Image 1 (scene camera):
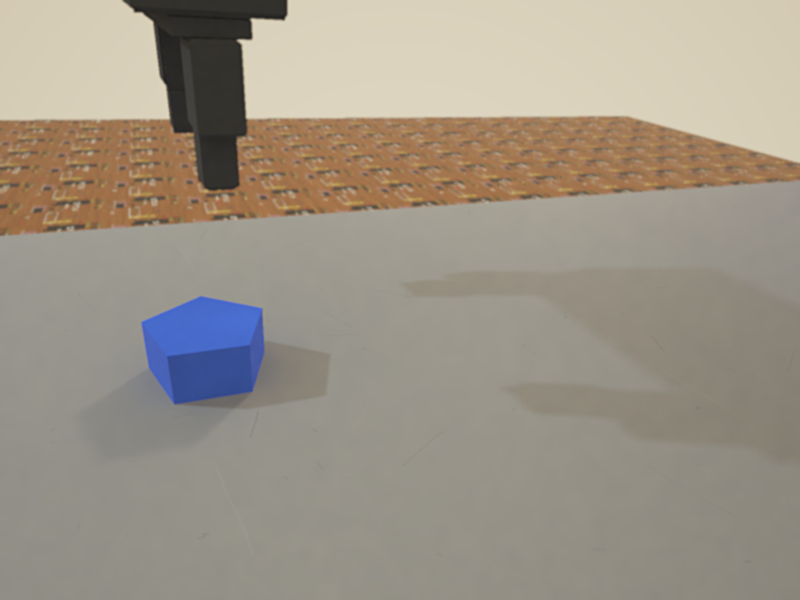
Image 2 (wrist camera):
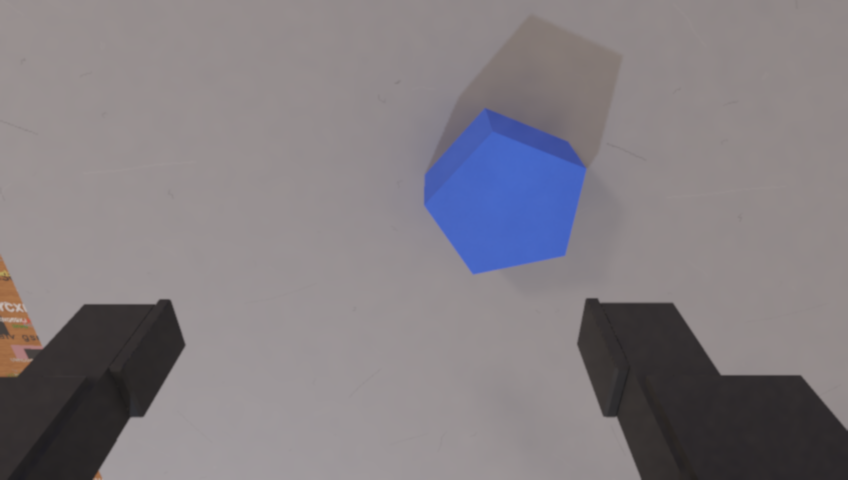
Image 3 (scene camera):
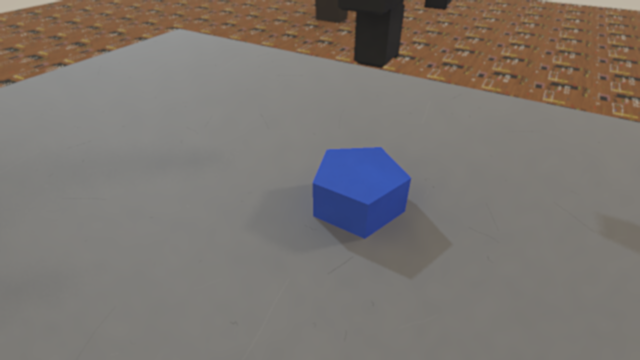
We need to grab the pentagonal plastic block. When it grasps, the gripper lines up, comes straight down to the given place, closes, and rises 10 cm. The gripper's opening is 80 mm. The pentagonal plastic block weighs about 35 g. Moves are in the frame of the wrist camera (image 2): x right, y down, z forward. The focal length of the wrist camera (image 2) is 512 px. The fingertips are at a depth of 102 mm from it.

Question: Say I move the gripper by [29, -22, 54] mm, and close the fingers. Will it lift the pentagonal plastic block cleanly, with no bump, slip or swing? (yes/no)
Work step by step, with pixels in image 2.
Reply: Open fingertips: [360, 220] and [622, 219]
Their height above the table: 28 mm
Way in: clear.
Between the pads: nothing. They close 5 mm short of it.
Answer: no

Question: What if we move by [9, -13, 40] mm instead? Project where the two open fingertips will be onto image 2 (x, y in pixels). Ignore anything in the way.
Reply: [280, 251] and [569, 250]

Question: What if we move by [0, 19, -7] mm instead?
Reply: [162, 428] and [591, 428]

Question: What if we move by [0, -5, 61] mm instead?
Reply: [270, 274] and [521, 273]
